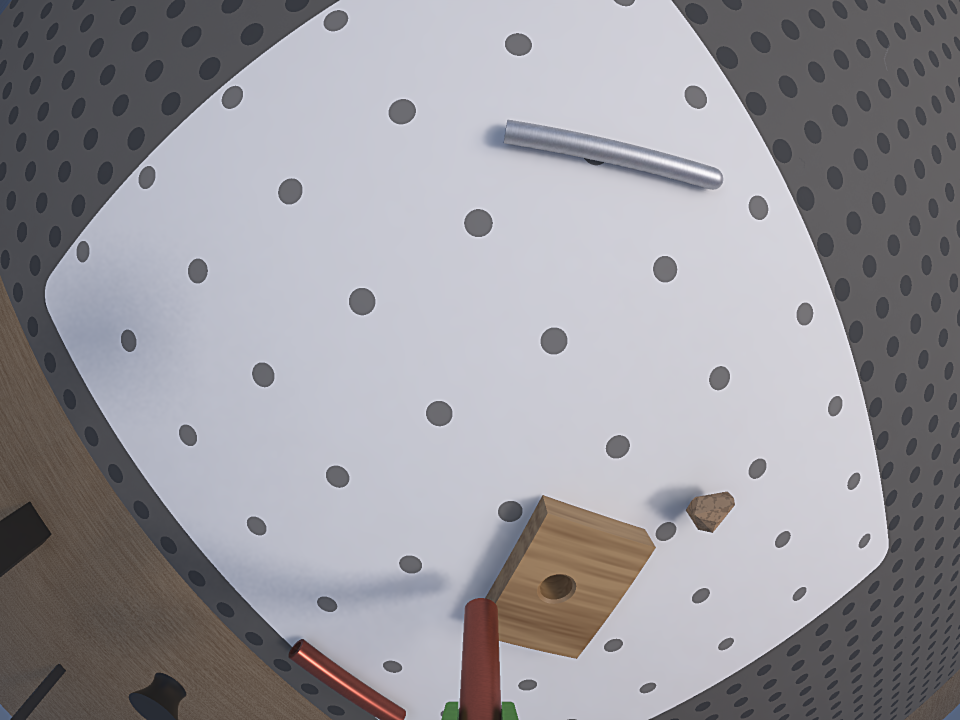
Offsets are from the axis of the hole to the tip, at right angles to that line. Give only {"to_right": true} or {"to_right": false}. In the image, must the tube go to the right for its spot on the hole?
{"to_right": true}
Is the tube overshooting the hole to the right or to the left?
left
